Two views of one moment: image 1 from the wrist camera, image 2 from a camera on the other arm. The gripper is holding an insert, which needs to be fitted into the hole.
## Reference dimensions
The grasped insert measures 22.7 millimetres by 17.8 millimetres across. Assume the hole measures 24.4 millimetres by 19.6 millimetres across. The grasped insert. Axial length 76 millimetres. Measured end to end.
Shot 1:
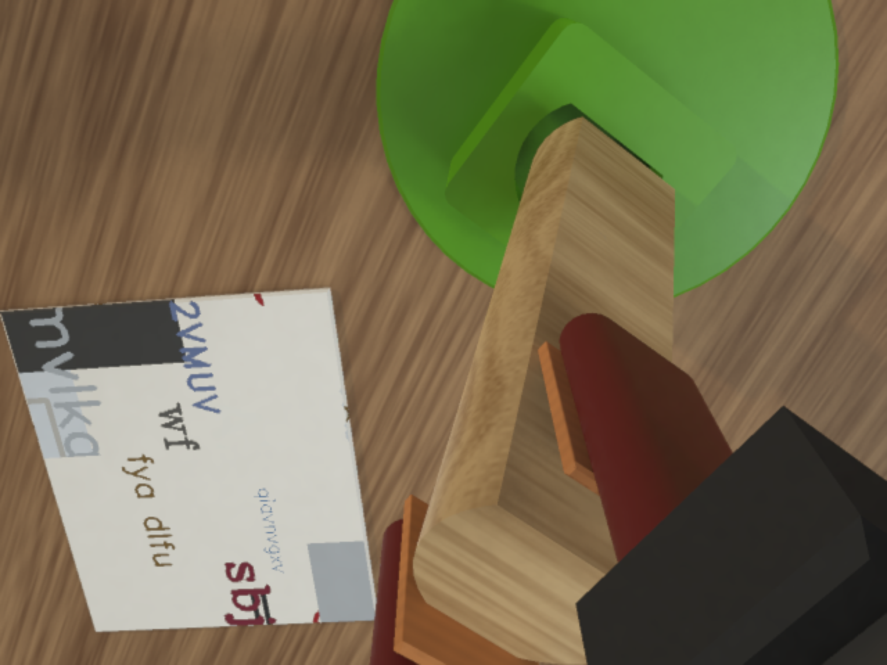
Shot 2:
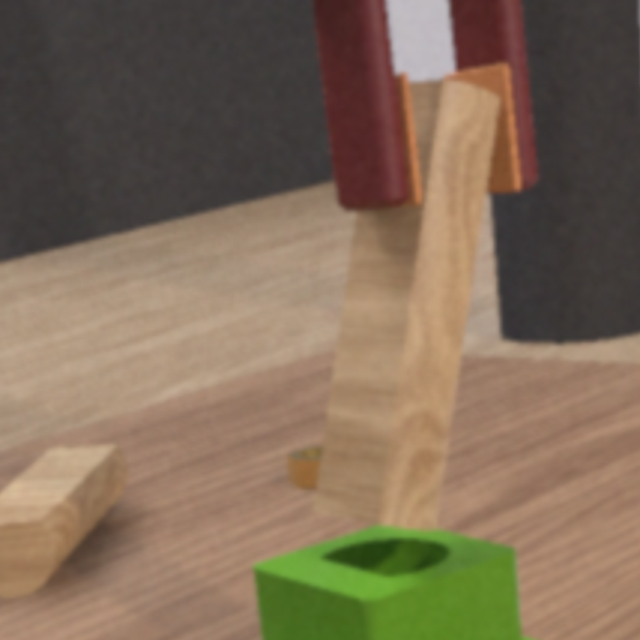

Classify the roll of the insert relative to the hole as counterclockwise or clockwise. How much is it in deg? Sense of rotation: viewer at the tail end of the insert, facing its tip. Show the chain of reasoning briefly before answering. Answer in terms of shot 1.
Across its tip, its midline runs from (545, 139) to (655, 224)
Matched to the hole, that would run from (545, 139) to (655, 223)
So it's rolled about 0°
Answer: 0°

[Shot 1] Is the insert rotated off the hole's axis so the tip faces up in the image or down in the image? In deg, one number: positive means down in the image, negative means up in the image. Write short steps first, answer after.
Tip at (601, 182)
50 mm back along its center line: (568, 393)
If it were straight, that would be at (662, 286)
The difference has a component of 118.7 px down in the image
At about 8.58 px/mm, that's 118.7 / 8.58 = 13.8 mm
Its tail end leans asin(13.8 / 50) = 16° that way, so its tip points up in the image
Answer: -16

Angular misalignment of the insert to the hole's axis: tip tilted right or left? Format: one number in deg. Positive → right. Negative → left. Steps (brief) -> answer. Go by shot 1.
Tip at (601, 182)
50 mm back along its center line: (568, 393)
If it were straight, that would be at (662, 286)
The difference has a component of 81.2 px left
At about 9.36 px/mm, that's 81.2 / 9.36 = 8.7 mm
Its tail end leans asin(8.7 / 50) = 10° that way, so its tip points right
Answer: 10

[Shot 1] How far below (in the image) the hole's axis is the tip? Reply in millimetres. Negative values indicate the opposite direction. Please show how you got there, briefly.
Tip at (601, 182), hole at (588, 175)
Gap along the axis ≈ 6.9 mm
Pushed straight in, it lands at (596, 173)
Its miss has a component of 2.2 px up in the image
Scale that way ≈ 6.03 px/mm
Offset = 2.2 / 6.03 = 0.4 mm
Answer: -0.4
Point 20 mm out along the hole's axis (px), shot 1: (604, 204)
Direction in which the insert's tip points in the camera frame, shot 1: [0.21, -0.60, 0.77]
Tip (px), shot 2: (372, 521)
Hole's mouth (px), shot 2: (383, 557)
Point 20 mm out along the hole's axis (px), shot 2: (373, 449)
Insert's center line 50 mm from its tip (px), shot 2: (413, 241)
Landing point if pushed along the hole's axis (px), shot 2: (376, 558)

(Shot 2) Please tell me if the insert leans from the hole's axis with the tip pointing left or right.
Left

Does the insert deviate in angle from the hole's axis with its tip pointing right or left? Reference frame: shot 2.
Left
